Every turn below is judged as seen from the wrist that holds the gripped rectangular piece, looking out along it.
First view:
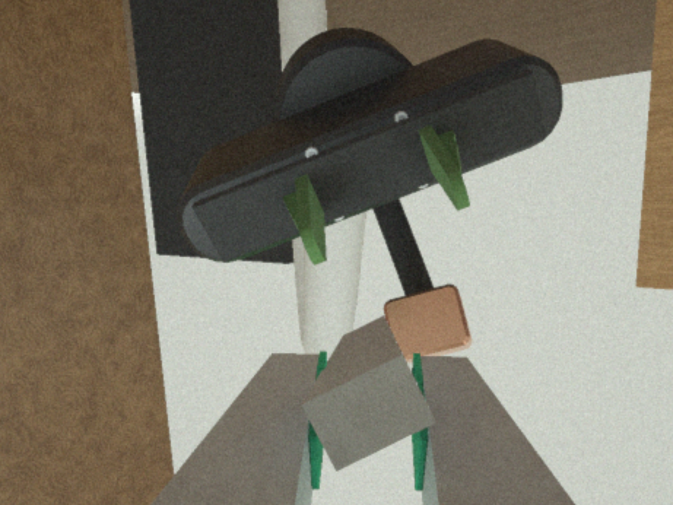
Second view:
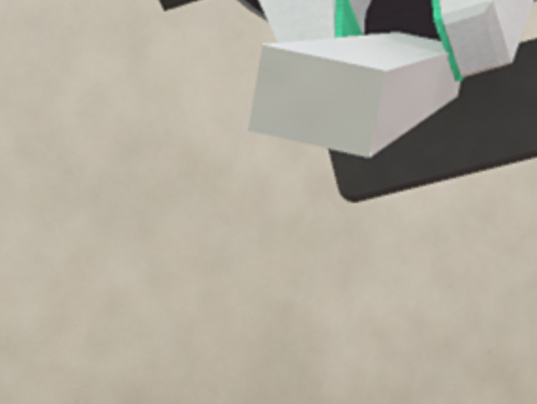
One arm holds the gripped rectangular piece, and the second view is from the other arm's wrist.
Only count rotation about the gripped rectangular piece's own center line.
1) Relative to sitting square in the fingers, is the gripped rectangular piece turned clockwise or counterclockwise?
counterclockwise
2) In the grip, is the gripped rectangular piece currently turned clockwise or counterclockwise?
counterclockwise
